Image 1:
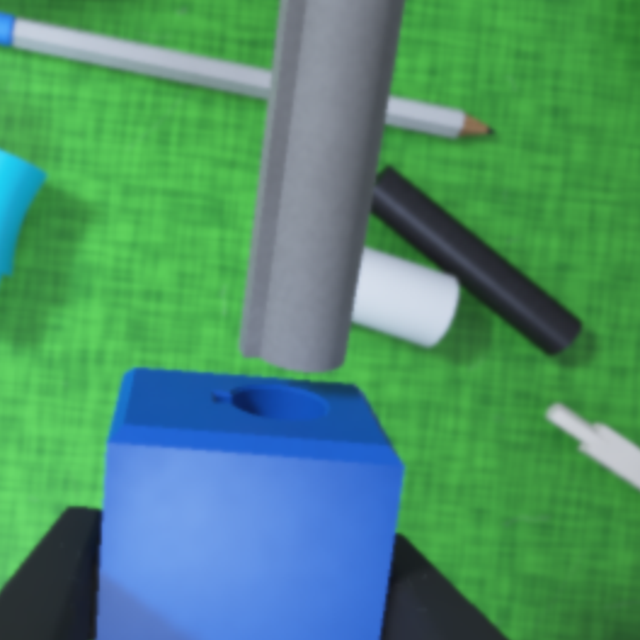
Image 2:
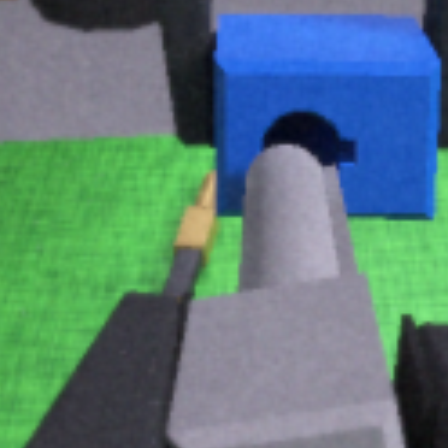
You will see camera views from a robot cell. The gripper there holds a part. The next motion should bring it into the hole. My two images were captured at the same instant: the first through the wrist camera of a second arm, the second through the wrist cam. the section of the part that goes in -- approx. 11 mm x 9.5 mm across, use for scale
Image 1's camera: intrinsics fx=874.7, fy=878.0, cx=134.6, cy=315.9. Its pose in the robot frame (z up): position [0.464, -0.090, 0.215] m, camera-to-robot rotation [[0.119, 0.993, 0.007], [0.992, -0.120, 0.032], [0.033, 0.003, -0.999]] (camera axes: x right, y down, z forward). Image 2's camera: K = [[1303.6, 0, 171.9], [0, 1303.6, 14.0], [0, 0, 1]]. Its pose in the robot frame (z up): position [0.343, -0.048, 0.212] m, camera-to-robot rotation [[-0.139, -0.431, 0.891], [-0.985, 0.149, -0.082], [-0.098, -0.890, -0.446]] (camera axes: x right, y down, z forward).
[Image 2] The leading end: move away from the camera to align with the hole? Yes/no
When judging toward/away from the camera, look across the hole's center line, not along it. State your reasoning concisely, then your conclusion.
Image 2: leading end at (285, 183), hole at (300, 151)
Image 1: leading end at (299, 353), hole at (278, 401)
Let g be the gap along the axis, d the offset away from image 2's camera, and s the offset to the right in image 2
s ≈ -2.3 mm
In image 2 it looks 3.6 mm out along the axis: 0.31 g + 0.95 d + 0.02 s = 3.6
In image 1 it looks 5.2 mm out along the axis: 0.94 g + 0.32 d - 0.08 s = 5.2
Solving: g = 4.5 mm, d = 2.4 mm
So: no

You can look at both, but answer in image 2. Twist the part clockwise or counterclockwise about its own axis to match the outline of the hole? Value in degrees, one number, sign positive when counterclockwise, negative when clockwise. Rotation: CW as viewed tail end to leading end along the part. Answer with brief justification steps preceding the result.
Across its leading end, its midline runs from (240, 191) to (331, 176)
Matched to the hole, that would run from (239, 182) to (331, 184)
So it's rolled about 11° counterclockwise
So: -11

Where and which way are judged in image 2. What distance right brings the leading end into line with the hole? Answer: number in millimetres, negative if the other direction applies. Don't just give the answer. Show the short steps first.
Leading end at (285, 183), hole at (300, 151)
Gap along the axis ≈ 4.5 mm
Pushed straight in, it lands at (284, 171)
Its miss has a component of 18.7 px left
Scale that way ≈ 8.2 px/mm
Offset = 18.7 / 8.2 = 2.3 mm
So: +2.3

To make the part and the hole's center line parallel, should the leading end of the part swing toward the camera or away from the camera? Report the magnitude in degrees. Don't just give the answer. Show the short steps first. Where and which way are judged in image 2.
Leading end at (285, 183)
50 mm back along its center line: (292, 334)
If it were straight, that would be at (304, 390)
The difference has a component of 55.4 px toward the camera
At about 11.33 px/mm, that's 55.4 / 11.33 = 4.9 mm
Its tail end leans asin(4.9 / 50) = 6° that way, so its leading end points away from the camera
So: toward, 6°
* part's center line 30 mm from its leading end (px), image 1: (343, 55)
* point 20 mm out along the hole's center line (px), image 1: (298, 207)
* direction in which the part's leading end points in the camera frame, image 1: [-0.07, 0.94, 0.35]
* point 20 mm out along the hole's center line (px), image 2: (308, 210)
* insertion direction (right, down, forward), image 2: [0.05, -0.21, 0.98]
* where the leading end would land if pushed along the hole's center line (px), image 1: (294, 394)

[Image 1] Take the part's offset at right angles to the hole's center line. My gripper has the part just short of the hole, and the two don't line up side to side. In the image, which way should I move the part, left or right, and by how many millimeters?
Left, 1.6 mm

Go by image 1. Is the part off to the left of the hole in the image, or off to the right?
It's off to the right.
